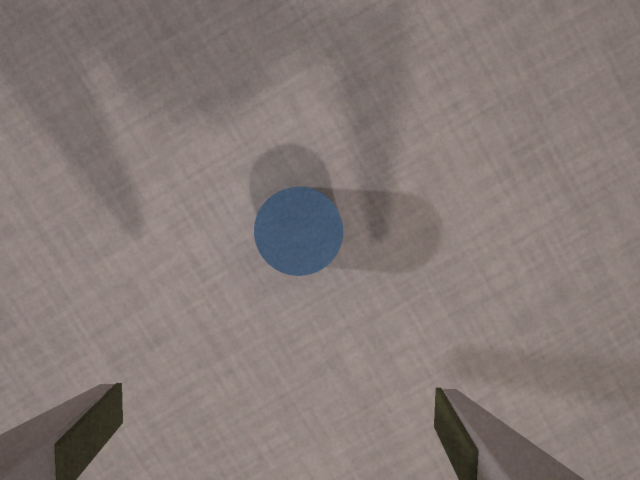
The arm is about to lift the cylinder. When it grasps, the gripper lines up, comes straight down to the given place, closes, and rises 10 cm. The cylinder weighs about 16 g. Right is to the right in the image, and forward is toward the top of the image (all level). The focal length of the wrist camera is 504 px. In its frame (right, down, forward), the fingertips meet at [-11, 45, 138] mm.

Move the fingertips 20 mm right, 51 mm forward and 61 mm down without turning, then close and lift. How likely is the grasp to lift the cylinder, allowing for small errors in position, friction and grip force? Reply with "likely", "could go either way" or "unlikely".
could go either way

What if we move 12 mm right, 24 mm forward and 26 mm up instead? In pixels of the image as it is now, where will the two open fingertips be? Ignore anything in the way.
[127, 348] and [518, 354]

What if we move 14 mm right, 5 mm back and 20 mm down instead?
[194, 390] and [465, 394]

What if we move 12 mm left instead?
[78, 402] and [390, 407]

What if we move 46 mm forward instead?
[115, 236] and [438, 241]

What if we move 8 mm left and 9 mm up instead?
[79, 417] and [412, 422]

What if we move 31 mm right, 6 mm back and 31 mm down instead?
[252, 378] and [505, 381]
